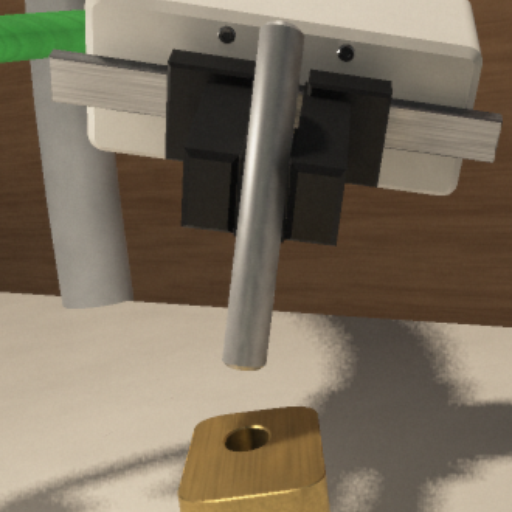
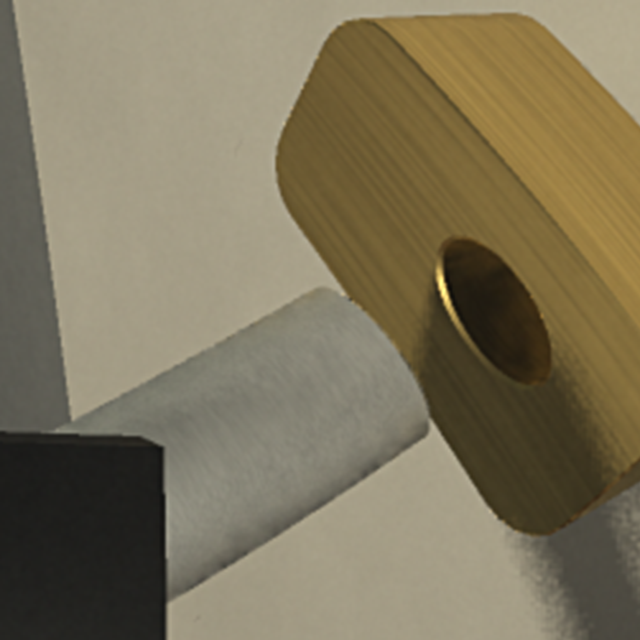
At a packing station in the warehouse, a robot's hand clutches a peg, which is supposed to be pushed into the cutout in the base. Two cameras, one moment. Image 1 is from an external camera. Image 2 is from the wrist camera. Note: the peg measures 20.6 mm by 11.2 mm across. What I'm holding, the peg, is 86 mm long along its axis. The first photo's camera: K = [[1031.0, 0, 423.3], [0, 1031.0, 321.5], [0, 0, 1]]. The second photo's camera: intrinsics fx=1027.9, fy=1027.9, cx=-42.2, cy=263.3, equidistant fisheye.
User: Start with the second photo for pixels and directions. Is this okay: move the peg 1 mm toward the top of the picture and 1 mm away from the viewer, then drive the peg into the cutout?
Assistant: No. That move goes the wrong way. Tilt the peg's back end 12 degrees toward the top of the picture and 9 degrees toward the viewer, pivoting on its tip. Move the peg 1 mm toward the top of the picture and 1 mm toward the viewer. Then guide it straight in.
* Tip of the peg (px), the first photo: (243, 366)
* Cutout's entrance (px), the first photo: (247, 438)
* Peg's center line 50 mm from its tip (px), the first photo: (266, 171)
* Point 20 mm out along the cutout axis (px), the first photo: (237, 363)
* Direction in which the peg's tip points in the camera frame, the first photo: [-0.12, 0.99, 0.06]
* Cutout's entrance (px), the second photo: (492, 311)
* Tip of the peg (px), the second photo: (377, 356)
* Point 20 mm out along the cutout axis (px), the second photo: (376, 349)
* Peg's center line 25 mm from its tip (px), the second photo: (191, 469)
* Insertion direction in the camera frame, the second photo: [0.92, -0.17, 0.35]
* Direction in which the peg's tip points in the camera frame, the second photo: [0.88, -0.41, 0.24]
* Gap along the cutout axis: 19 mm
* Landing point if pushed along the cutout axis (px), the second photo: (486, 320)
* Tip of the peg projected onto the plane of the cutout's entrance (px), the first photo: (252, 437)

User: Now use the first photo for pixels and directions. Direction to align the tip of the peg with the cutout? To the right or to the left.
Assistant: Left

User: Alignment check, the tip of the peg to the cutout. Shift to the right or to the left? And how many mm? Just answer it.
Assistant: Left, 1 mm
